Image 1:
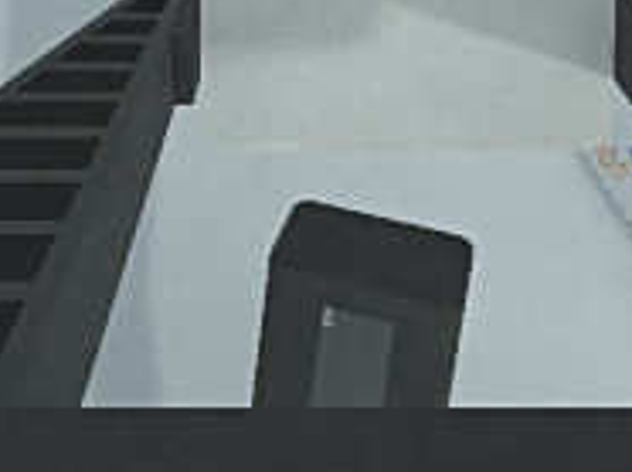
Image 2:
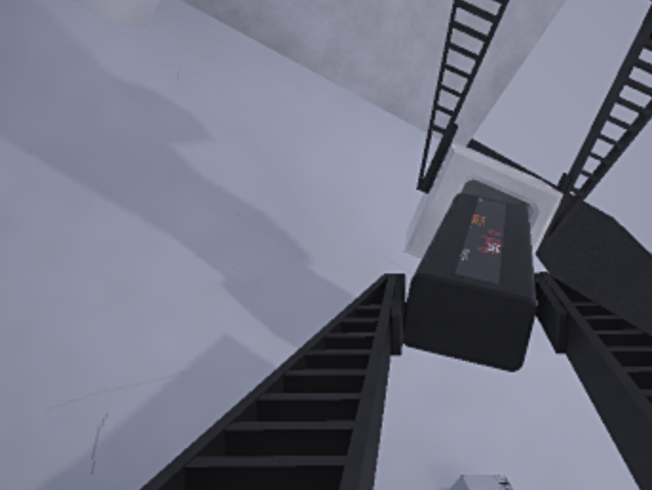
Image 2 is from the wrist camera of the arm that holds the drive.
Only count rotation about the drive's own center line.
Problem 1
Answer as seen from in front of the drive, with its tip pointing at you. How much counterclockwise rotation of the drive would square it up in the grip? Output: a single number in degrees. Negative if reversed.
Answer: -11.4
